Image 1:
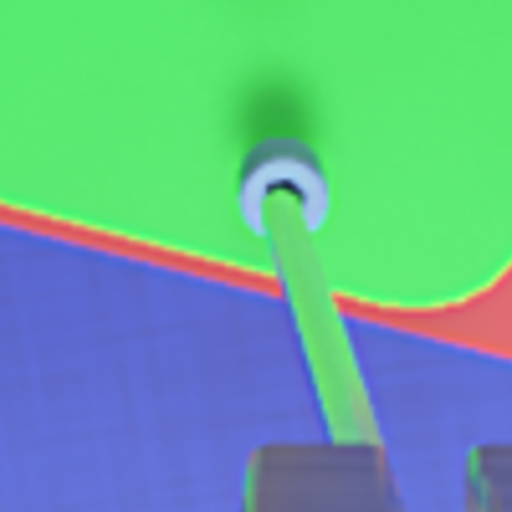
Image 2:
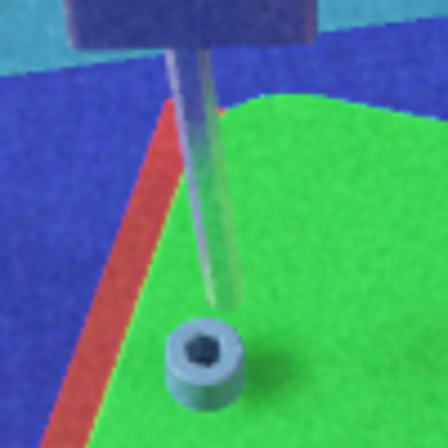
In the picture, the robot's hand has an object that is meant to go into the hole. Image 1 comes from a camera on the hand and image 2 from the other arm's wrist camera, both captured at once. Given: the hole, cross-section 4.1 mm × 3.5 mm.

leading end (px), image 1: [278, 207]
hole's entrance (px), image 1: [283, 199]
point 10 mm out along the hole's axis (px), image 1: [289, 241]
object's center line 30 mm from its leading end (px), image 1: [335, 385]
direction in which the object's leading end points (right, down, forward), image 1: [-0.10, -0.25, 0.96]
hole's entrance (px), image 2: [205, 349]
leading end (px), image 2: [226, 297]
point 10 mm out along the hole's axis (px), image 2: [203, 292]
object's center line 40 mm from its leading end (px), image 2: [189, 67]
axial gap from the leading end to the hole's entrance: 7.9 mm
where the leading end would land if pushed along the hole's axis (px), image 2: [227, 342]
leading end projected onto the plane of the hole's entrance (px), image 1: [275, 176]
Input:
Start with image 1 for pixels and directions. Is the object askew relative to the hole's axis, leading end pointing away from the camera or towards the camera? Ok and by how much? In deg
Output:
towards, 4°
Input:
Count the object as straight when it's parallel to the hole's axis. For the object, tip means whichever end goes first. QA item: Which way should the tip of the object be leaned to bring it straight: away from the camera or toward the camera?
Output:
The tip should be leaned 4° away from the camera.
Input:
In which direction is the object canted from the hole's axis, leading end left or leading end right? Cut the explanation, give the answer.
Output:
left
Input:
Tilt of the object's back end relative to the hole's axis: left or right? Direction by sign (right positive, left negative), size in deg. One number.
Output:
5
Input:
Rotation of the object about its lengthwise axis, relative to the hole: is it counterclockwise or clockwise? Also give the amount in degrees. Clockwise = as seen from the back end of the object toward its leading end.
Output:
Can't tell exactly from this view: probably between 5° counterclockwise and 34° counterclockwise. A closer look or another angle would help.
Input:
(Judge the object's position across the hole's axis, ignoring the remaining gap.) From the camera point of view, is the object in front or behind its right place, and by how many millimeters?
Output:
In front, 2.3 mm
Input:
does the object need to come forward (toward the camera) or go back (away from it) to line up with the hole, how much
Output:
back, 2.3 mm
